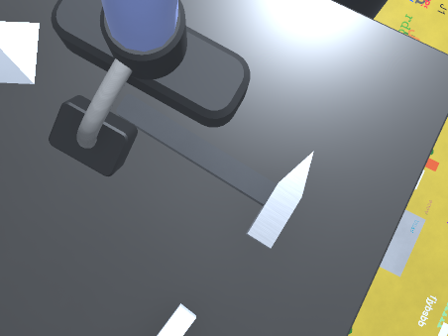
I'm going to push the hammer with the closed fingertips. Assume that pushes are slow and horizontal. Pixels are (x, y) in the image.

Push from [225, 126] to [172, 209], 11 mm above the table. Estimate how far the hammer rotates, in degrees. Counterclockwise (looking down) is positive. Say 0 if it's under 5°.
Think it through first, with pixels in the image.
In the image, it goes mostly down.
The center of mass is at [270, 199].
The push's line passes left of the center of mass.
Pushing down, left of the center of mass, turns it counterclockwise.
Answer: 47
